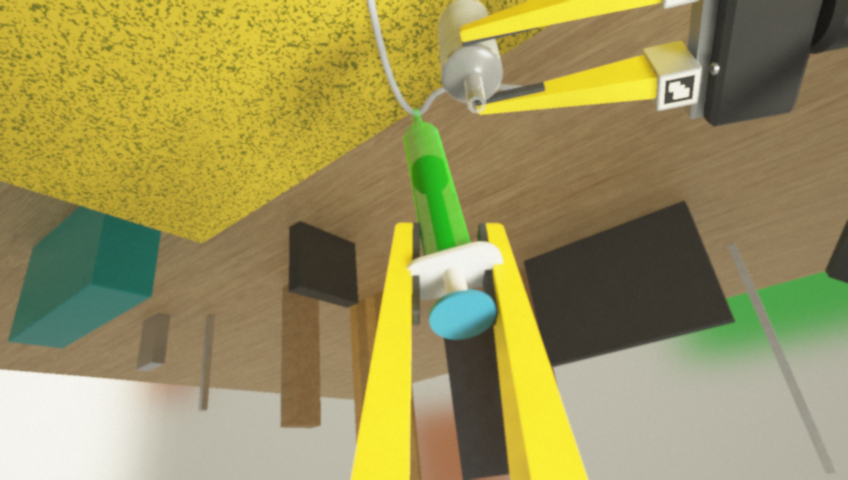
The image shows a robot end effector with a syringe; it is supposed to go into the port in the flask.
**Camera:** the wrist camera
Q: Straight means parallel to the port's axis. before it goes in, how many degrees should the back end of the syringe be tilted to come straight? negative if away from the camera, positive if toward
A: -3.8°

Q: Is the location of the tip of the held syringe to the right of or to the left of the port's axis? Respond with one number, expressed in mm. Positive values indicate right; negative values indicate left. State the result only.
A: -25

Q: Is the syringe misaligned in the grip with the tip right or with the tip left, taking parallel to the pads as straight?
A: Left

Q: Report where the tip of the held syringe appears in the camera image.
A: (415, 111)

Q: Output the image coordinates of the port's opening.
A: (476, 104)

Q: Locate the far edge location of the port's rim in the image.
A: (476, 109)

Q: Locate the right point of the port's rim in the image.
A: (482, 104)

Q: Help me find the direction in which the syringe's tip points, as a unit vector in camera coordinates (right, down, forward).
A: [-0.12, -0.64, 0.76]

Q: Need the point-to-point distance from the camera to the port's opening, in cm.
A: 21.5 cm

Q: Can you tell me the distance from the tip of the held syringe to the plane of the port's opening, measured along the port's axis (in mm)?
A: 5 mm

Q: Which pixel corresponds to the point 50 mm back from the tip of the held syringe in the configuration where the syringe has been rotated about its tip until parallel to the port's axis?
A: (414, 189)

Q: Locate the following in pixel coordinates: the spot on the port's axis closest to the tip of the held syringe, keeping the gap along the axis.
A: (477, 111)

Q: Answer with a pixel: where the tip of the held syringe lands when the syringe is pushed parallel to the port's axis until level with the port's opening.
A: (415, 105)
